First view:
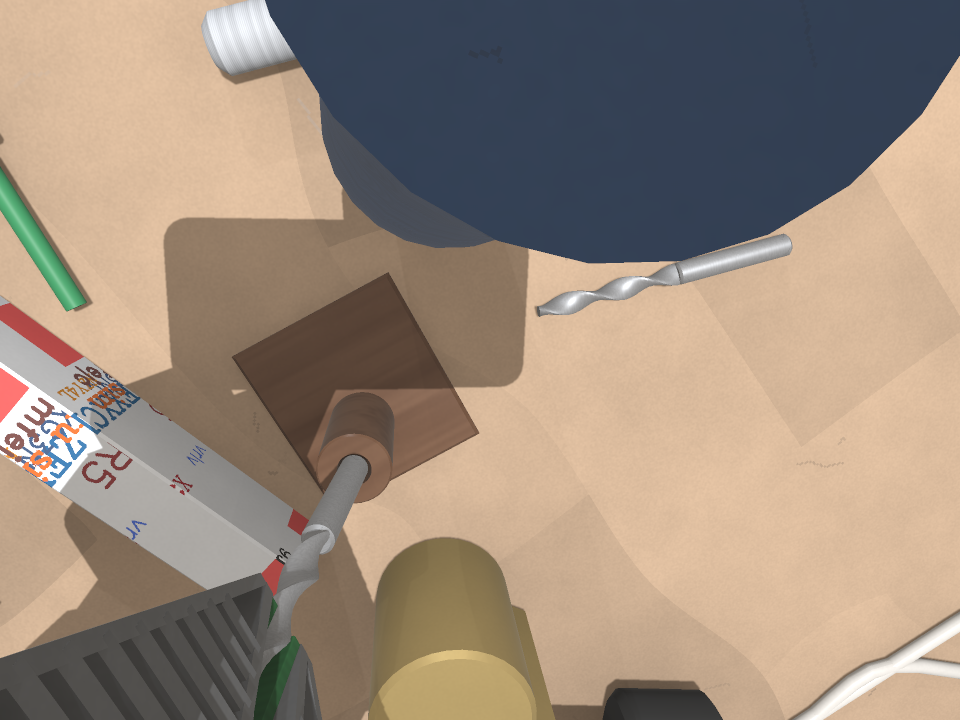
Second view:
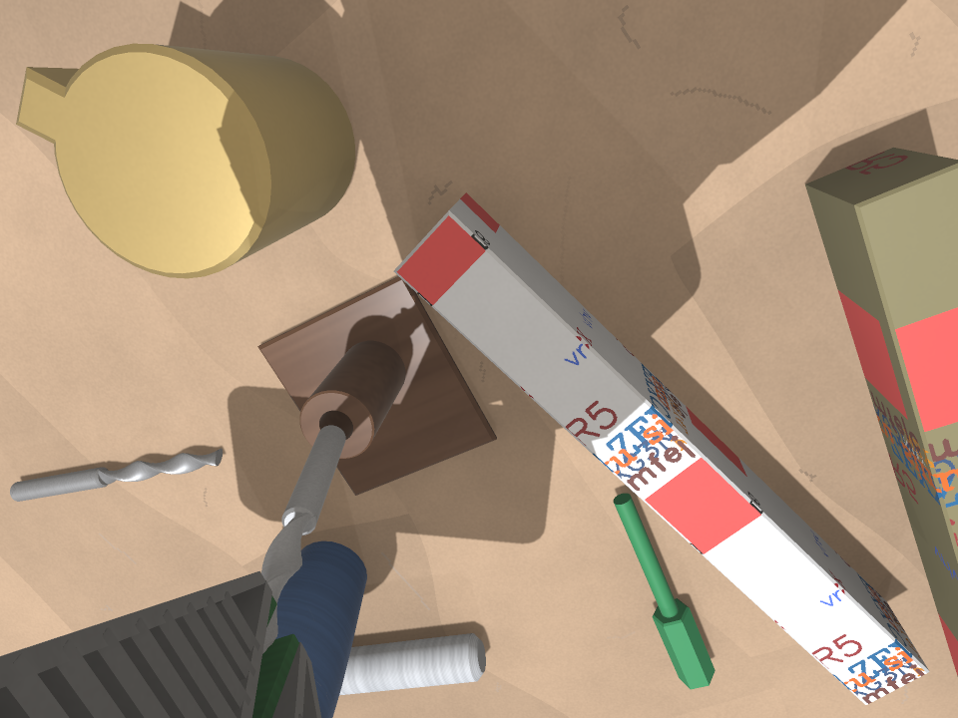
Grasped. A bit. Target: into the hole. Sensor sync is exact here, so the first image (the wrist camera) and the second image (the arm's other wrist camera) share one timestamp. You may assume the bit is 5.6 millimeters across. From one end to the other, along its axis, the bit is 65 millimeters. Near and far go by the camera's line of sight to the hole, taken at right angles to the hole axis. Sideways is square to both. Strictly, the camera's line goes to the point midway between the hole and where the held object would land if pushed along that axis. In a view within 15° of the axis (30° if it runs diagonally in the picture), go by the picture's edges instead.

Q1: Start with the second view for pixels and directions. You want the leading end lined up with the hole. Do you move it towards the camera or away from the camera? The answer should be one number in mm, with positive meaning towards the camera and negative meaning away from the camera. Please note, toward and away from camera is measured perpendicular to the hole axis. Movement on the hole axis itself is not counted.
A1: +1.4

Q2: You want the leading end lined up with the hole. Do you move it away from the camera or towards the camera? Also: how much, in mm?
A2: Towards, 1.4 mm

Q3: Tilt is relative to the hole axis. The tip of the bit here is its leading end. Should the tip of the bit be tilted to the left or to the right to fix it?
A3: The tip should be tilted to the right.

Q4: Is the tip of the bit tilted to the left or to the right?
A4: The tip is tilted to the left.

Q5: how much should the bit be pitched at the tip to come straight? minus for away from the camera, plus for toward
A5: +5°
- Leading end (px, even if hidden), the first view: [355, 466]
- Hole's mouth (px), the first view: [354, 469]
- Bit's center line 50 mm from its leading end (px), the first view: [274, 625]
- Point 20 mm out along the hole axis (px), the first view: [345, 516]
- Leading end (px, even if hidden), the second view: [332, 436]
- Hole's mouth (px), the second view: [336, 426]
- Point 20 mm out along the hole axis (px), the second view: [299, 479]
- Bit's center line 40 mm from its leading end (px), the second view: [280, 569]
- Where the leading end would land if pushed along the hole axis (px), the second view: [335, 432]
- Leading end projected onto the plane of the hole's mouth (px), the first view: [355, 463]
